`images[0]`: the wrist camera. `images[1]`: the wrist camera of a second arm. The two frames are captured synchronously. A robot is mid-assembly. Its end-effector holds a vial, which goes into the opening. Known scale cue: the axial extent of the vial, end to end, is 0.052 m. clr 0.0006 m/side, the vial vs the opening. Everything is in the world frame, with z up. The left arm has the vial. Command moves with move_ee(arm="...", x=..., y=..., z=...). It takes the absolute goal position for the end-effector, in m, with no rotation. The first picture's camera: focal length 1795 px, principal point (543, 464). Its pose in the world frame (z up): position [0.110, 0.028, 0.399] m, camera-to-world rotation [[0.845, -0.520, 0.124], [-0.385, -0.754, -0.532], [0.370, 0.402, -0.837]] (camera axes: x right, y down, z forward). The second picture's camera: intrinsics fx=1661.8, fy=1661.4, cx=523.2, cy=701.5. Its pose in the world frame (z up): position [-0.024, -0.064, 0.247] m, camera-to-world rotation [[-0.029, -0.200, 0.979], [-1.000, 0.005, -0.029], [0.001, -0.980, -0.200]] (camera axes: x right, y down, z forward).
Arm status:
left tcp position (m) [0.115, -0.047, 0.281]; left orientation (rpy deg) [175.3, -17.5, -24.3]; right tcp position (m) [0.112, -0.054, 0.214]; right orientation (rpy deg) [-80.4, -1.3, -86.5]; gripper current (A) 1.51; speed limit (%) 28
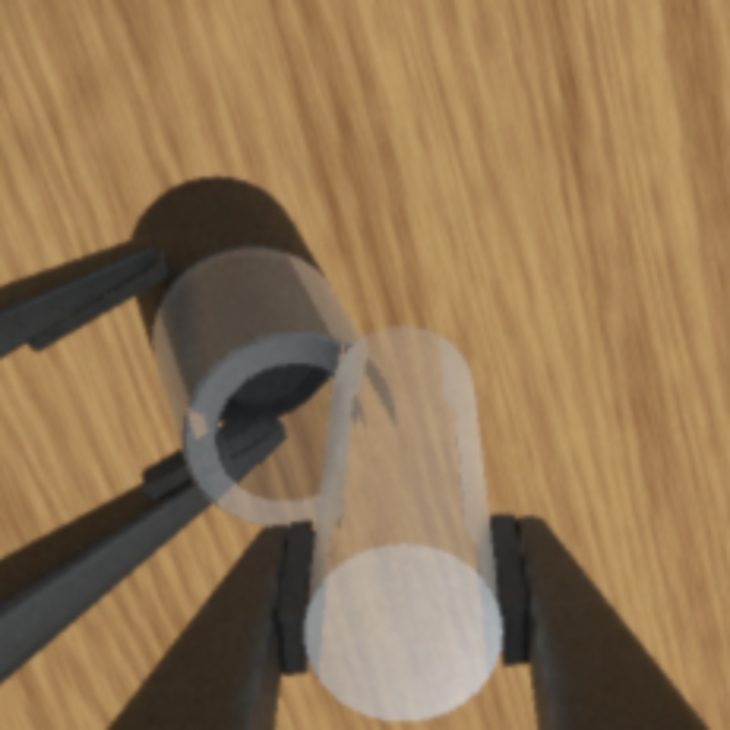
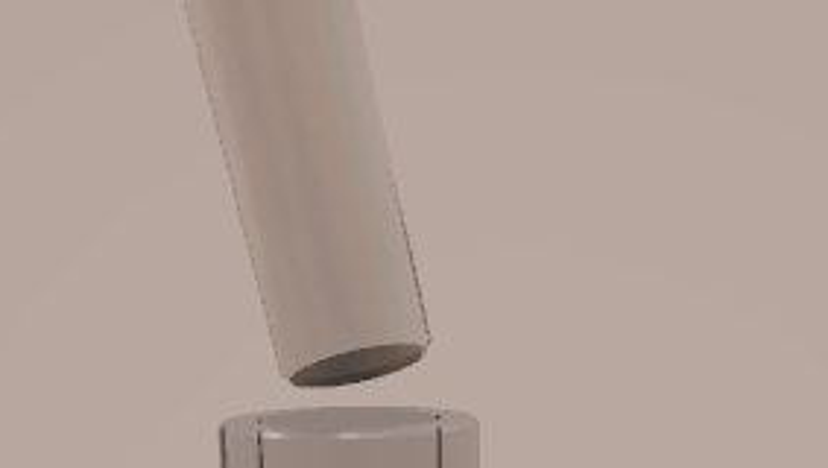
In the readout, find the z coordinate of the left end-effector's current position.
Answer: 0.281
